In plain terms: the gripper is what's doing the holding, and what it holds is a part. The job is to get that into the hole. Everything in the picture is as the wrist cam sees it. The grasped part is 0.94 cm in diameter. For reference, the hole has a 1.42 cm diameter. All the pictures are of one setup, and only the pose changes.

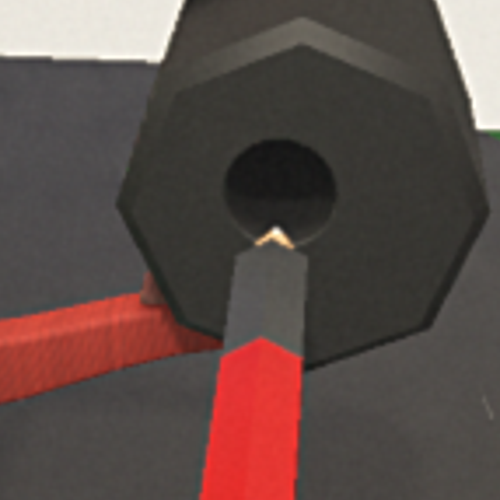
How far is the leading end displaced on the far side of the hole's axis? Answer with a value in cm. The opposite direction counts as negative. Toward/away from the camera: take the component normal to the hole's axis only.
0.00

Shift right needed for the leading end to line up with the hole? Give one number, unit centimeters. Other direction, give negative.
0.00
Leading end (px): [276, 232]
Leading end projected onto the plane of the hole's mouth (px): [280, 194]
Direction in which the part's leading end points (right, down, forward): [-0.02, -0.60, 0.80]
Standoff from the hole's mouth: 1.18 cm

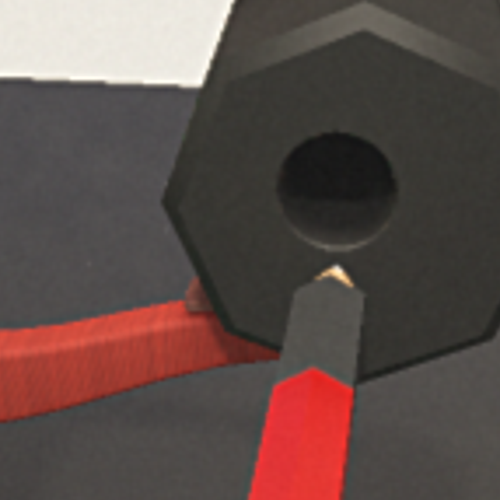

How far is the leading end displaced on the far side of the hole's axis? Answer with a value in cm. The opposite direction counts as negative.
1.01
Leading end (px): [336, 270]
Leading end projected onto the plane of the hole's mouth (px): [336, 270]
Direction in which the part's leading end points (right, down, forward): [0.04, -0.57, 0.82]
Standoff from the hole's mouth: 0.02 cm

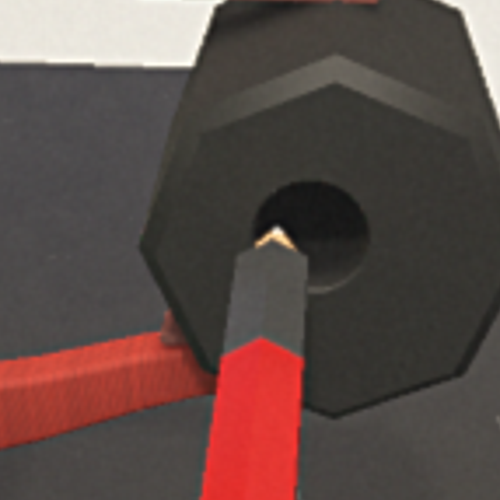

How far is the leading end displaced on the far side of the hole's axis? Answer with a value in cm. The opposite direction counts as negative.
-0.04

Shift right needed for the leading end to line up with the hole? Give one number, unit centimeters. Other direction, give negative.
0.42
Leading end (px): [277, 233]
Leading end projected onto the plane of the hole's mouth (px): [277, 231]
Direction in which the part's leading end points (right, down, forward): [-0.01, -0.60, 0.80]
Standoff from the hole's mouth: 0.05 cm

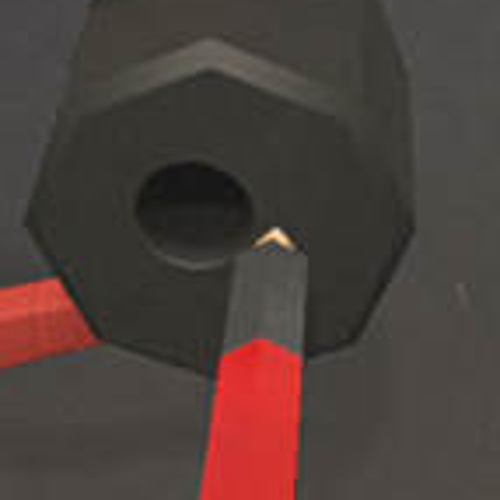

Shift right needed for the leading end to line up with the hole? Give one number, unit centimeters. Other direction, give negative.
-1.02
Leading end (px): [276, 232]
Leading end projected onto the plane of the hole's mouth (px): [277, 223]
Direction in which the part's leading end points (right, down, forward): [-0.02, -0.60, 0.80]
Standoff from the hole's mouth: 0.22 cm

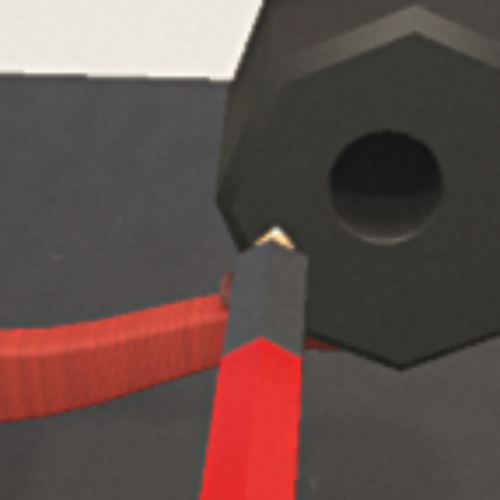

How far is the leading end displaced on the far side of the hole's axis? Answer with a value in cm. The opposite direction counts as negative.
0.23

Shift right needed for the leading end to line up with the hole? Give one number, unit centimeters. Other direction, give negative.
1.37
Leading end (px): [276, 232]
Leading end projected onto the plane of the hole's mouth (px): [277, 208]
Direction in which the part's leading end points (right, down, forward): [-0.02, -0.60, 0.80]
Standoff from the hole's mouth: 0.75 cm
